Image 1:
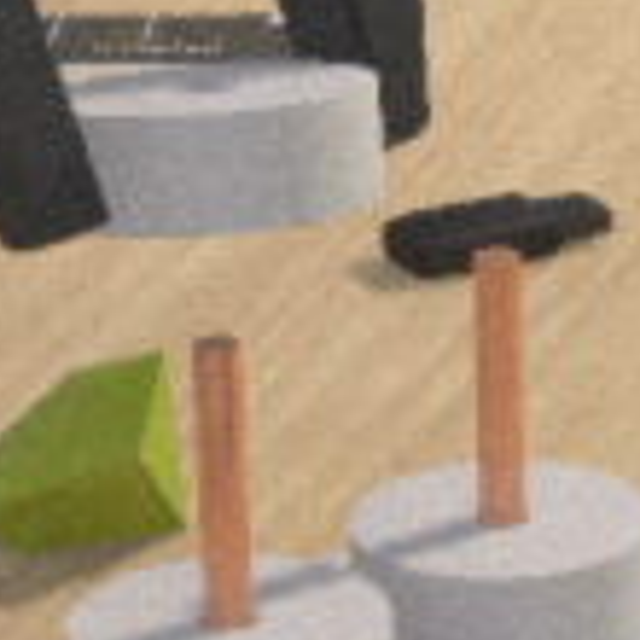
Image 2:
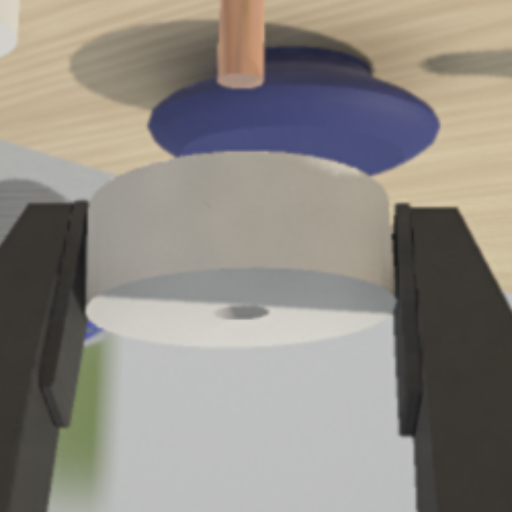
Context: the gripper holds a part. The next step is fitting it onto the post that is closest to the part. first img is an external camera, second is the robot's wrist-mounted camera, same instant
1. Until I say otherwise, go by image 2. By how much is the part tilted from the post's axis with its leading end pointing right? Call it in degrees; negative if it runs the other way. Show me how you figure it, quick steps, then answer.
Leading end at (238,209)
10 mm back along its center line: (240,278)
If it were straight, that would be at (236,281)
The difference has a component of 3.5 px right
At about 7.32 px/mm, that's 3.5 / 7.32 = 0.5 mm
Its rear end leans asin(0.5 / 10) = 3° that way, so its leading end points left
Answer: -3
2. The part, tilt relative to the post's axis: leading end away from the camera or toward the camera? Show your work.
If it were straight, the part would be seen about 78° from end-on
It's seen about 70° from end-on
Its rear end leans 78 - 70 = 8° toward the camera, so its leading end points away from the camera
Answer: Away
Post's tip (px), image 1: (216,344)
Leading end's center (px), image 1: (217,206)
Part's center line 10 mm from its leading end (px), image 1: (210,126)
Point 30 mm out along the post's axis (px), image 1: (206,114)
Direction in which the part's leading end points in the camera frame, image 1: [0.05, 0.98, 0.20]
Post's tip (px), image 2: (240,81)
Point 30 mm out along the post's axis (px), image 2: (234,291)
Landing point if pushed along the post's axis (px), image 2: (241,83)
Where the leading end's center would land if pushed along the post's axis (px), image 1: (223,346)
